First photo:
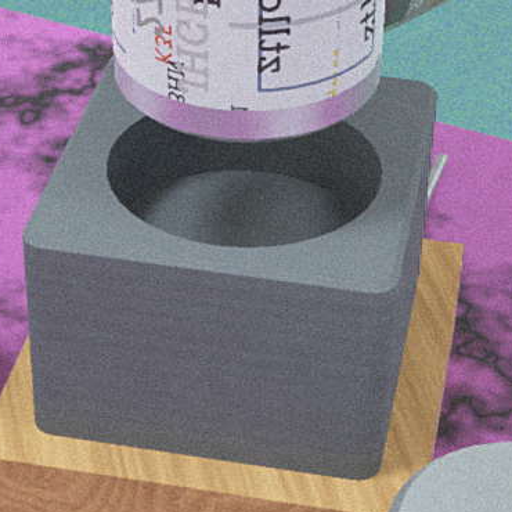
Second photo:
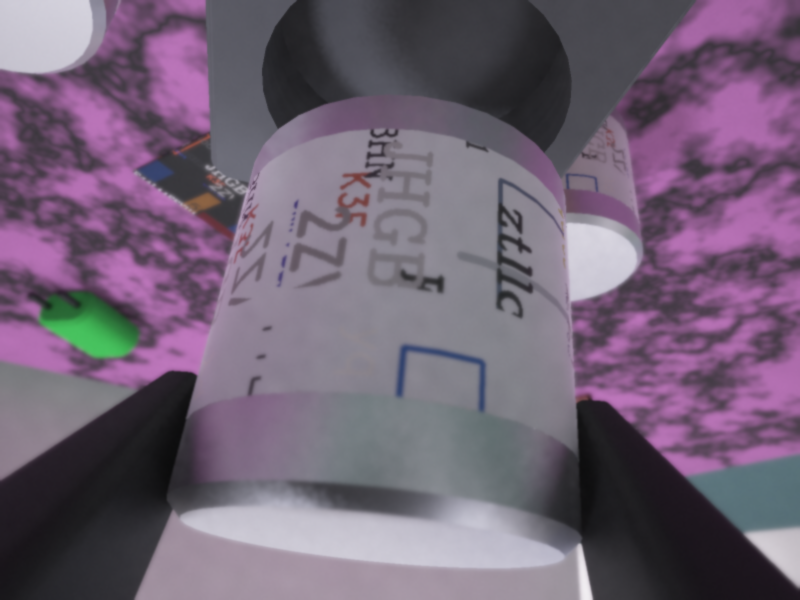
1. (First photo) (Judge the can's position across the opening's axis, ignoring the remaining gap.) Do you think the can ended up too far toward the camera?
Yes
